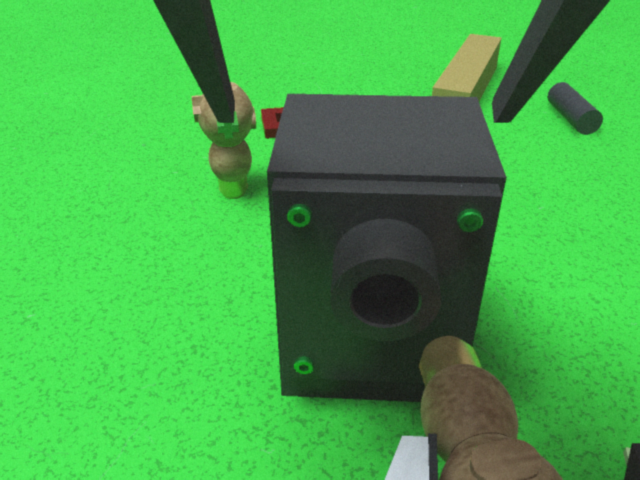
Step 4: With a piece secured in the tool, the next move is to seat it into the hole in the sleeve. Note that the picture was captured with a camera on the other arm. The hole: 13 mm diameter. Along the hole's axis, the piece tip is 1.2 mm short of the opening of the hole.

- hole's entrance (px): [385, 301]
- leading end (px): [444, 351]
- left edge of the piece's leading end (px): [422, 355]
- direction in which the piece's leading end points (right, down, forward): [-0.11, -0.58, 0.80]
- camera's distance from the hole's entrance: 11.9 cm
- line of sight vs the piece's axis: 49°
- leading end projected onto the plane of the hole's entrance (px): [443, 347]
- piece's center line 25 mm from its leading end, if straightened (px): [459, 460]

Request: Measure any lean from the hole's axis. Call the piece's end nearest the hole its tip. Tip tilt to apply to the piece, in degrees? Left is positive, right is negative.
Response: -10°

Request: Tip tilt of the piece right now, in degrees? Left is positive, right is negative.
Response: +10°

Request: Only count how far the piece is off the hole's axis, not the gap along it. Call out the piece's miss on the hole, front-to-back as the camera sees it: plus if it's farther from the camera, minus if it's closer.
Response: +13.5 mm
